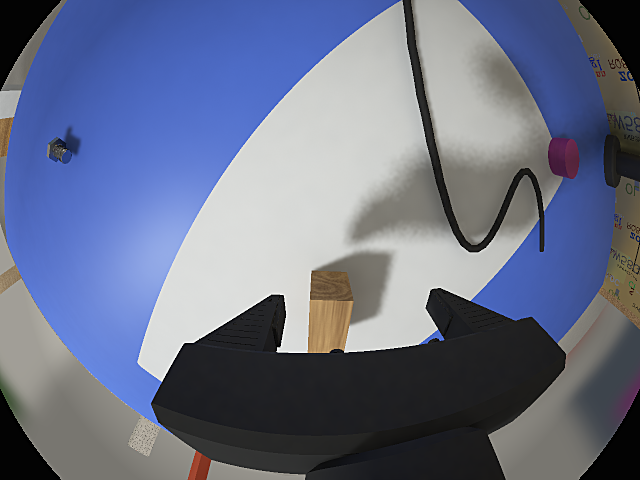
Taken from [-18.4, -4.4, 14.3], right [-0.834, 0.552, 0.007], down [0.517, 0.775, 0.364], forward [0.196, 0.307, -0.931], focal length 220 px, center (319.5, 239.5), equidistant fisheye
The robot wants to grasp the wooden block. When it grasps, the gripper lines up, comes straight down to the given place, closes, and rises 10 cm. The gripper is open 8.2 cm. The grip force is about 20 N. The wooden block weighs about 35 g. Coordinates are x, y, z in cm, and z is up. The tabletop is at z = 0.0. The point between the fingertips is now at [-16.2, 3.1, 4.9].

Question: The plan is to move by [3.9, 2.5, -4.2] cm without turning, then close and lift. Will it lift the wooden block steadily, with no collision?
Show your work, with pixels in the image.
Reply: Open fingertips: [273, 312] and [373, 311]
Their height above the table: 0.7 cm
Way in: clear.
The fingers overlap it by 3.0 cm from their tips.
Width at the pads: 2.7 cm
Once gripped, the pads press on it head-on.
Weight: about 35 g
Center of mass: [327, 317], 0.5 cm horizontally from the middle of where it's gripped
The pads can hold that.
Answer: Yes

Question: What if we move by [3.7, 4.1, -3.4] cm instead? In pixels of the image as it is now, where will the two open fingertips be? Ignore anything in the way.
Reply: [285, 330] and [385, 327]

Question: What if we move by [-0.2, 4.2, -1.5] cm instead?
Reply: [328, 329] and [436, 320]

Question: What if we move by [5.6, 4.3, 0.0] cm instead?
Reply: [263, 371] and [374, 370]

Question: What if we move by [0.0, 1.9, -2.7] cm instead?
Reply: [307, 298] and [420, 293]
